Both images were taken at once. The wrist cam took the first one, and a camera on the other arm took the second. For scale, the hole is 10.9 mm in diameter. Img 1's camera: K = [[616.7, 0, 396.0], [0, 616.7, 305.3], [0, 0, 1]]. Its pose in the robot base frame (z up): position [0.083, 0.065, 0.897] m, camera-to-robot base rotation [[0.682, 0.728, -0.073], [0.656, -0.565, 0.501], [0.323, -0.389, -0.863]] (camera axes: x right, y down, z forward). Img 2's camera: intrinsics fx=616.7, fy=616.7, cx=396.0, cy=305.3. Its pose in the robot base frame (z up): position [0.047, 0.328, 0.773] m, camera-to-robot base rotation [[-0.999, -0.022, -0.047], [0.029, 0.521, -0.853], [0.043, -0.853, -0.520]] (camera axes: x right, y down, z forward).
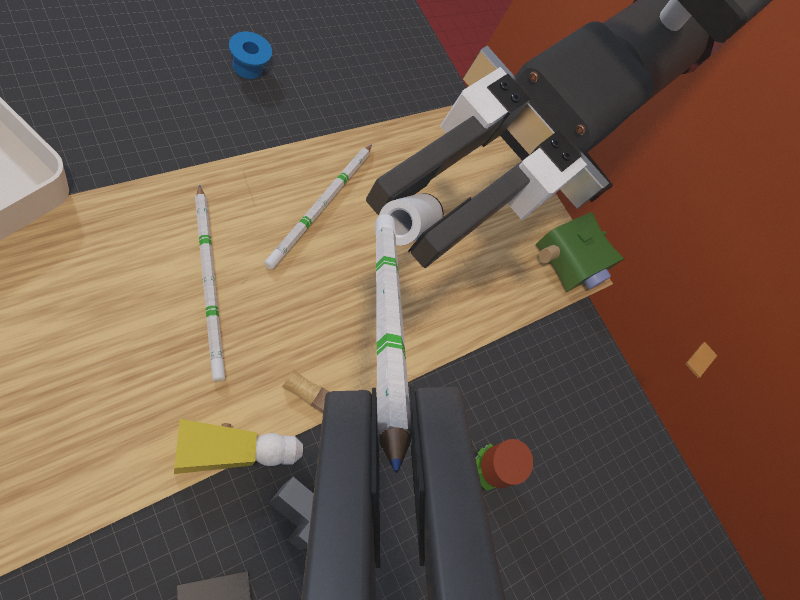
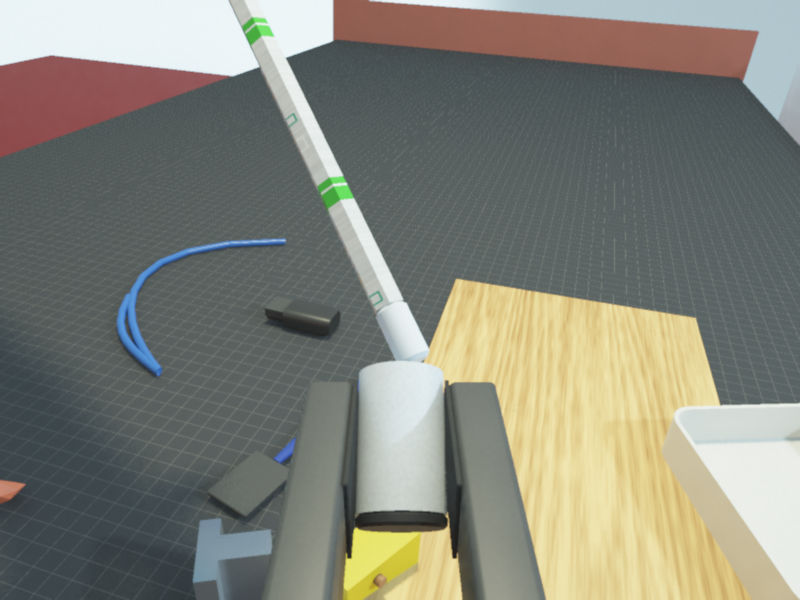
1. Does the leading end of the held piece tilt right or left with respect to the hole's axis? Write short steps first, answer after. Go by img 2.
Leading end at (415, 361)
50 mm back along its center line: (332, 187)
If it were straight, that would be at (413, 186)
The difference has a component of 79.2 px left
At about 3.8 px/mm, that's 79.2 / 3.8 = 20.8 mm
Its tail end leans asin(20.8 / 50) = 25° that way, so its leading end points right
Answer: right
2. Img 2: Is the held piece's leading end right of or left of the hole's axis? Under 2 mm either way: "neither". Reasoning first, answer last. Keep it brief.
Leading end at (415, 361), hole at (401, 375)
Gap along the axis ≈ 4.3 mm
Pushed straight in, it lands at (415, 379)
Its miss has a component of 14.7 px right
Scale that way ≈ 4.33 px/mm
Offset = 14.7 / 4.33 = 3.4 mm
Answer: right
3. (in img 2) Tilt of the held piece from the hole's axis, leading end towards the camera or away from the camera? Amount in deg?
away, 9 degrees
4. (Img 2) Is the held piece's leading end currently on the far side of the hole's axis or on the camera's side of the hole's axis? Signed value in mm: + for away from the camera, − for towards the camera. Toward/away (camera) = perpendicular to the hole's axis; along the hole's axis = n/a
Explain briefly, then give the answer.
Img 2: leading end at (415, 361), hole at (401, 375)
Img 1: leading end at (385, 222), hole at (399, 222)
Let g be the gap along the axis, d the offset away from img 2's camera, and s the offset to the right in img 2
s ≈ 3.4 mm
In img 2 it looks 3.1 mm out along the axis: 0.95 g - 0.31 d = 3.1
In img 1 it looks 5.5 mm out along the axis: 0.38 g + 0.86 d + 0.34 s = 5.5
Solving: g = 4.3 mm, d = 3.2 mm
Answer: +3.2
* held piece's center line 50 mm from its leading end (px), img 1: (387, 272)
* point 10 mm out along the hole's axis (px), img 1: (390, 225)
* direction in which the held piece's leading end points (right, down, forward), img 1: [-0.03, -0.47, 0.88]
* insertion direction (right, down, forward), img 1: [0.36, -0.25, 0.90]
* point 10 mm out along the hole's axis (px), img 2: (400, 334)
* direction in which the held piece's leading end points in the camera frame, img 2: [0.42, 0.87, -0.26]
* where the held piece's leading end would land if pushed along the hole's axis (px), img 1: (389, 221)
